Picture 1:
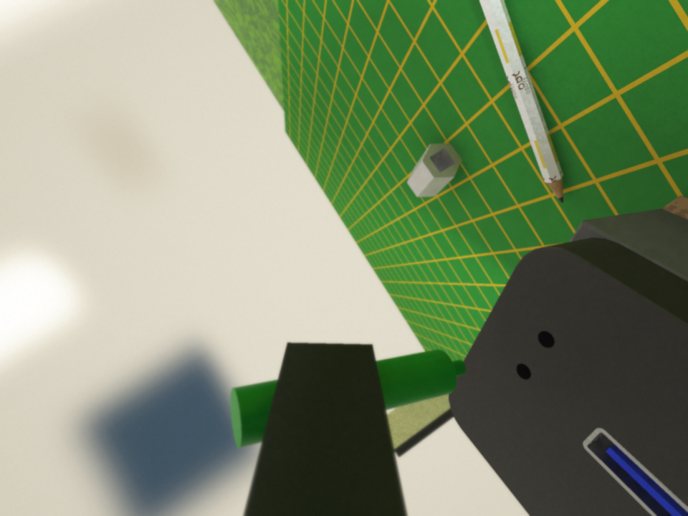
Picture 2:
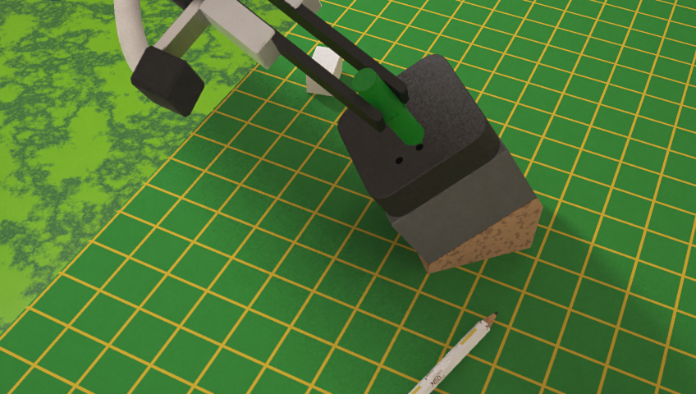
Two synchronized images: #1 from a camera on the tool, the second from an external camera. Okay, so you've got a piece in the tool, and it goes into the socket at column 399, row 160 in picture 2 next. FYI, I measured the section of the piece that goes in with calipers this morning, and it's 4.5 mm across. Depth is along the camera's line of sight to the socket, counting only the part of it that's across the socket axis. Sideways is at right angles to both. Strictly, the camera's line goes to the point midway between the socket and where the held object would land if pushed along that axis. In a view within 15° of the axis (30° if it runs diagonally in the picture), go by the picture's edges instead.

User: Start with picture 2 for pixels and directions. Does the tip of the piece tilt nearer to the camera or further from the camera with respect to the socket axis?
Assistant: Further
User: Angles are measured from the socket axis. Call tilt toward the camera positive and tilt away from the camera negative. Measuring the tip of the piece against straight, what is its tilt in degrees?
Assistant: -5.6°
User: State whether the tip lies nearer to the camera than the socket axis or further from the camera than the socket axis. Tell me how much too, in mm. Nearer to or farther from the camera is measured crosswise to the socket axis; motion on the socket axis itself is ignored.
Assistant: Nearer, 11.7 mm
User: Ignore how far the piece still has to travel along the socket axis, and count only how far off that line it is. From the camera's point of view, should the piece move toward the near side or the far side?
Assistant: Toward the far side.
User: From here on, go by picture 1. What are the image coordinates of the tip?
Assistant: (460, 367)
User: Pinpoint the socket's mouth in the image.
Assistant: (546, 339)
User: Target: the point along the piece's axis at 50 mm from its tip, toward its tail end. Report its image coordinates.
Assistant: (306, 401)
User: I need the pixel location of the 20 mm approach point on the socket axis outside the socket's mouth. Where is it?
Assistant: (499, 357)
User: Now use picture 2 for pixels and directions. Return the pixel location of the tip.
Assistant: (418, 141)
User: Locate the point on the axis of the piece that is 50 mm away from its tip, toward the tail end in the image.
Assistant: (379, 96)
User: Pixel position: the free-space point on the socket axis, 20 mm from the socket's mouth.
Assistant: (384, 142)
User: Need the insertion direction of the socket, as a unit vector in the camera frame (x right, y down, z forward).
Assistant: [0.47, 0.47, 0.74]
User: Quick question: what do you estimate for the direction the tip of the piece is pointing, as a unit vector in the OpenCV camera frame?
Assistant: [0.47, 0.38, 0.80]
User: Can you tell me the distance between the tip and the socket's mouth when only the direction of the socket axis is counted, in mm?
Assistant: 15.8 mm
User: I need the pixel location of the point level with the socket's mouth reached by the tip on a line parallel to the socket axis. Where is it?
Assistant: (430, 155)
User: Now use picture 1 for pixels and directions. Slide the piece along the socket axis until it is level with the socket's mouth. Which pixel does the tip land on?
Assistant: (495, 353)
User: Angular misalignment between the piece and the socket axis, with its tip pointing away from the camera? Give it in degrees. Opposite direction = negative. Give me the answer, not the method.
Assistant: -0.8
